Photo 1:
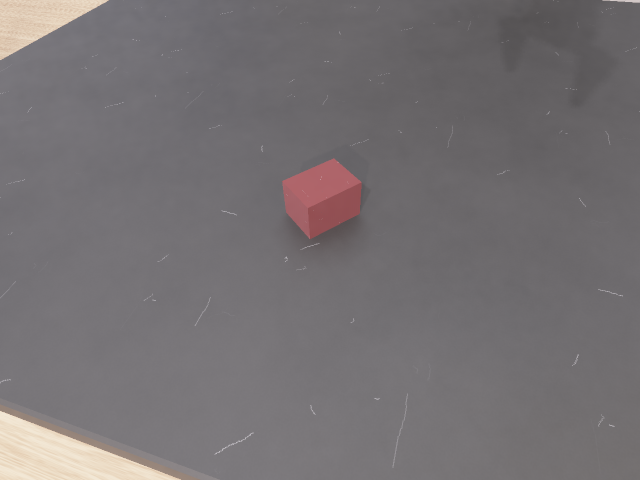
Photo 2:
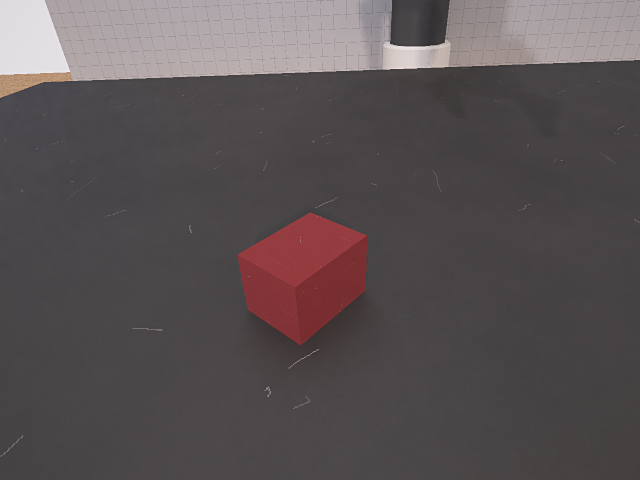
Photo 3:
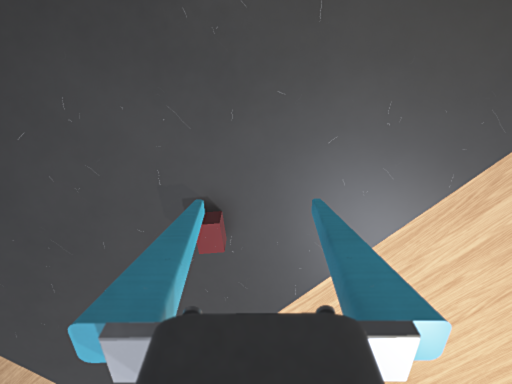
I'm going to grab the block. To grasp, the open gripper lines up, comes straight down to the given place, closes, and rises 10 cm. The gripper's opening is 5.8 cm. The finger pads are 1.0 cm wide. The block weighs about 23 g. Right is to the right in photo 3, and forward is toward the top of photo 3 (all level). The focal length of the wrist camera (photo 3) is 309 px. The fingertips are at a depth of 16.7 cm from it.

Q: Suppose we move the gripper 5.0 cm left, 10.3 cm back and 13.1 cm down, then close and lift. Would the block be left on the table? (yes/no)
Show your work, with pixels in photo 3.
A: Open fingertips: (183, 231) and (237, 230)
Their height above the table: 1.7 cm
Way in: clear.
The fingers overlap it by 0.8 cm from their tips.
Width at the pads: 2.7 cm
Once gripped, the pads press on it head-on.
Weight: about 23 g
Center of mass: (210, 232), 0.5 cm horizontally from the middle of where it's gripped
The pads can hold that.
Answer: no

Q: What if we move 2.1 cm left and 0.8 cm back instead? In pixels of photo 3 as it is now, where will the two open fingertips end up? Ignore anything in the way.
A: (166, 219) and (271, 218)

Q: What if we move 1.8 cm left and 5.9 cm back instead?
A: (181, 289) and (274, 289)
